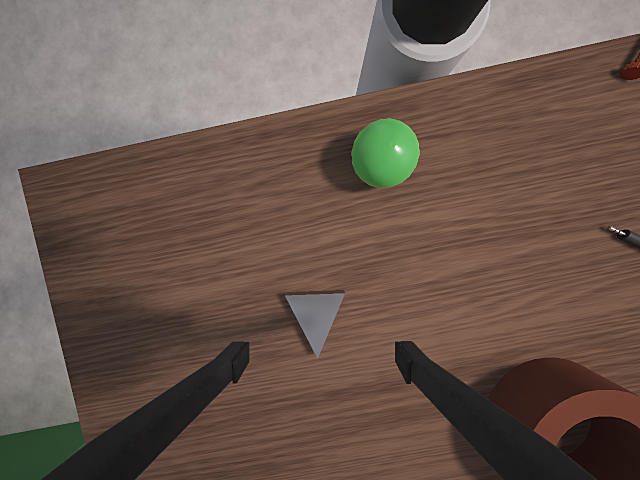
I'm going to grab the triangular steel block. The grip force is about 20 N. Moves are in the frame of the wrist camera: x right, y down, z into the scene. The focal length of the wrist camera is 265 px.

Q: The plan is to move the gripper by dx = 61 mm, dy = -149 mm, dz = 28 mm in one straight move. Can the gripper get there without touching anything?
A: Yes.

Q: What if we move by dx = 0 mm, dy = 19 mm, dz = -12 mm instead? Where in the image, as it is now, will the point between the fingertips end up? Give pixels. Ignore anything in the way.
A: (321, 396)

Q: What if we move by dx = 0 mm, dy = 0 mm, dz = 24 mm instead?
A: (321, 336)

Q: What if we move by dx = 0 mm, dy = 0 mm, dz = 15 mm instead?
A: (321, 341)

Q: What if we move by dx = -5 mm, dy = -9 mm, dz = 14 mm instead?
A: (314, 327)
